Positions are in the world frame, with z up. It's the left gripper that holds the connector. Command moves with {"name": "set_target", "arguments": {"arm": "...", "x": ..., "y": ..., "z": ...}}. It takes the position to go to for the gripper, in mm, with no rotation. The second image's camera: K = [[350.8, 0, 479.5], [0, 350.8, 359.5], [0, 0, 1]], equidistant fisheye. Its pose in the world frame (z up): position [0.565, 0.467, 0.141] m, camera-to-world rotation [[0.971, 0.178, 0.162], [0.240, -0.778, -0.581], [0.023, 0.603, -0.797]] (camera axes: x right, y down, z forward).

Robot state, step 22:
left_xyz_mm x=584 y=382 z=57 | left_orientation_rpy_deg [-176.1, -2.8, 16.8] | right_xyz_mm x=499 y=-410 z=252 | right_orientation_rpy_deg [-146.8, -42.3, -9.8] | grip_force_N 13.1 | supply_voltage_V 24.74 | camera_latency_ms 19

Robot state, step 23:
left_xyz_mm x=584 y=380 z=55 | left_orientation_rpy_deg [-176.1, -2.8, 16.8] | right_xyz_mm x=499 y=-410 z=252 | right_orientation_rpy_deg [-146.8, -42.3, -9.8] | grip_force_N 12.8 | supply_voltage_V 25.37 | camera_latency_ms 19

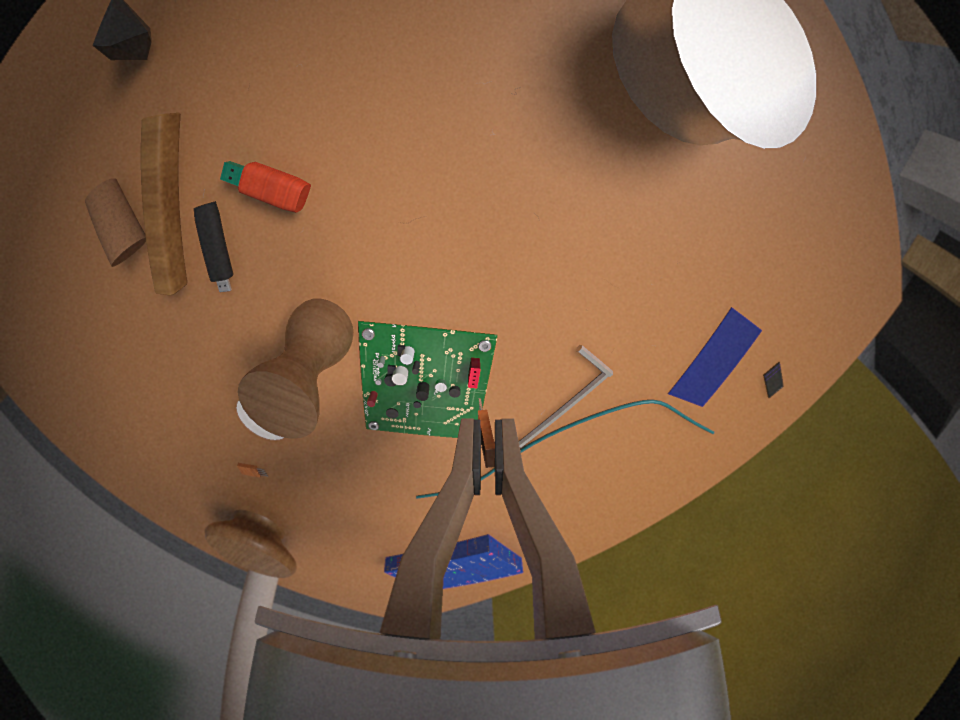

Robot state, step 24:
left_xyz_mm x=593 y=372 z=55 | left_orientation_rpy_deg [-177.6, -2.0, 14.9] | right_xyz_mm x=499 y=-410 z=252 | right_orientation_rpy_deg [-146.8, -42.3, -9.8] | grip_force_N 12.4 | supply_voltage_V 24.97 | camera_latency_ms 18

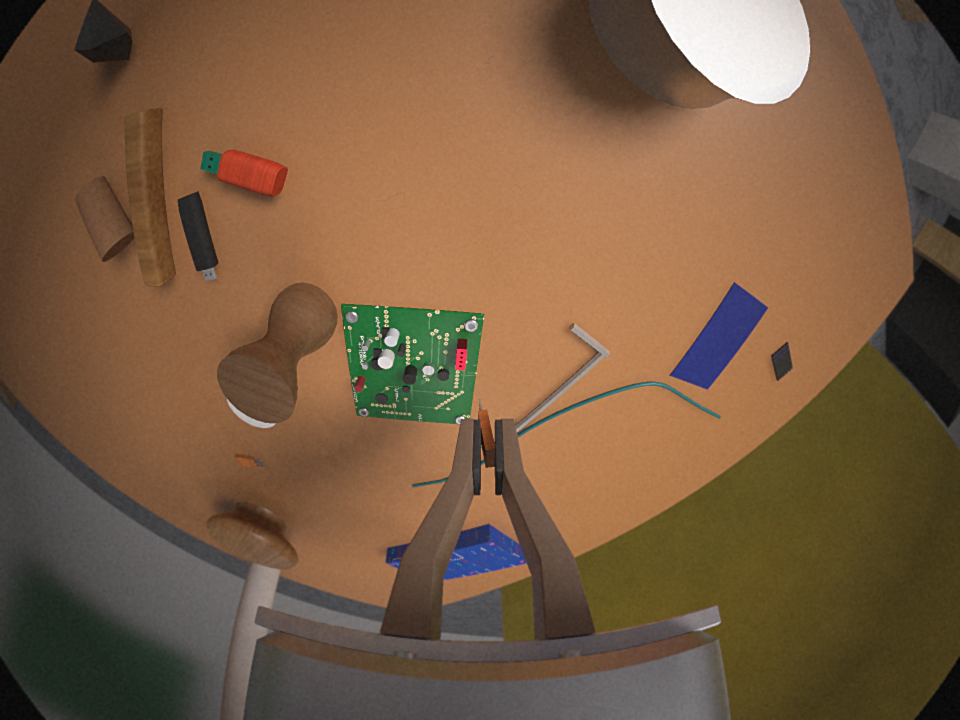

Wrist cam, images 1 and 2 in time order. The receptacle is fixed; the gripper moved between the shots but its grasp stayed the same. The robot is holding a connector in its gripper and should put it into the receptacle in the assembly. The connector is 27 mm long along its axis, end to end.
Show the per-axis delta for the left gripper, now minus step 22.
x=9 y=-10 z=-2
